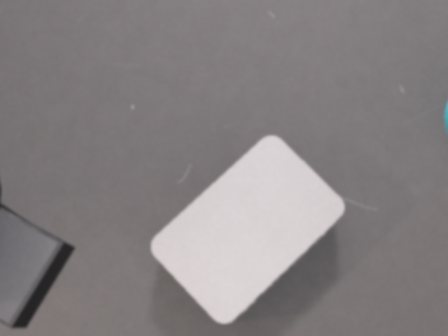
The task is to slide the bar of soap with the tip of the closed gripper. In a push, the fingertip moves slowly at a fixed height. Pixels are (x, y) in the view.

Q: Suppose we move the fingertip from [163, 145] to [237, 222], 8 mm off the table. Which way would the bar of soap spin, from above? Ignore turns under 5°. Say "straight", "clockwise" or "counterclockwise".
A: straight
